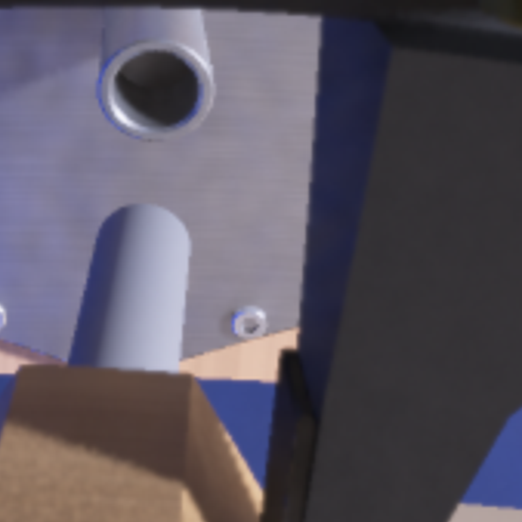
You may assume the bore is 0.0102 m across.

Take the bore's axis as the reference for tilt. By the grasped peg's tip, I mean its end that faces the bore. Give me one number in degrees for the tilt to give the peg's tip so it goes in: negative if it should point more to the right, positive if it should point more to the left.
+4°
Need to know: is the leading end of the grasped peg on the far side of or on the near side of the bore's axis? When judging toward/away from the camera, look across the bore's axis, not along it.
Far side
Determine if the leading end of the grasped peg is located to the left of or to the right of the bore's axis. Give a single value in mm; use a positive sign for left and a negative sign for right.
2
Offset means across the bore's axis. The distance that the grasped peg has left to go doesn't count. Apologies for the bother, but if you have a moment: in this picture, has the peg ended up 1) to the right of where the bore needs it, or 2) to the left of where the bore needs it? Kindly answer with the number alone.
2
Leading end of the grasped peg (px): [143, 244]
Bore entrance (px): [155, 91]
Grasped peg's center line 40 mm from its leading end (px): [110, 445]
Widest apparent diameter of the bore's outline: 87 px
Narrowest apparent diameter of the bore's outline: 76 px
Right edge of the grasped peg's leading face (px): [189, 245]
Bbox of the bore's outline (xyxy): [112, 53, 199, 129]
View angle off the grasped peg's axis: 25°
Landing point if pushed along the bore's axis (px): [142, 169]
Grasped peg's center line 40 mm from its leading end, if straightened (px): [144, 446]
